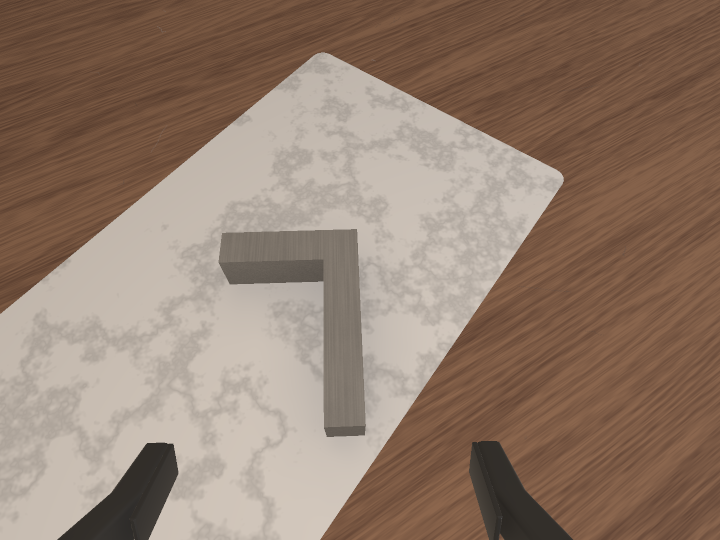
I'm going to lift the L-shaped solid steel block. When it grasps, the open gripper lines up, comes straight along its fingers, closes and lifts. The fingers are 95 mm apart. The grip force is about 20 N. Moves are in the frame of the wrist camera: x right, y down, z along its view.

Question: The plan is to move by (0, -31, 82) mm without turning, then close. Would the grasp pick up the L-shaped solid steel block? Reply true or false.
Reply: false

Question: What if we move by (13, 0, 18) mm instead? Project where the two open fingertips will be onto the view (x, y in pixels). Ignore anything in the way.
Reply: (231, 437) and (493, 436)

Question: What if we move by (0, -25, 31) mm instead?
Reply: (208, 361) and (451, 361)

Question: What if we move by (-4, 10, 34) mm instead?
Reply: (200, 448) and (439, 446)

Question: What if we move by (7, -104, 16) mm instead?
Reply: (213, 149) and (479, 150)

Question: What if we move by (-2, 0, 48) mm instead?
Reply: (214, 413) and (438, 412)

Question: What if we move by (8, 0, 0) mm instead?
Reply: (201, 457) and (494, 456)

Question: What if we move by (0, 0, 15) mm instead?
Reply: (193, 439) and (460, 438)

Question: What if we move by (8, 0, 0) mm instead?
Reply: (200, 457) and (493, 456)
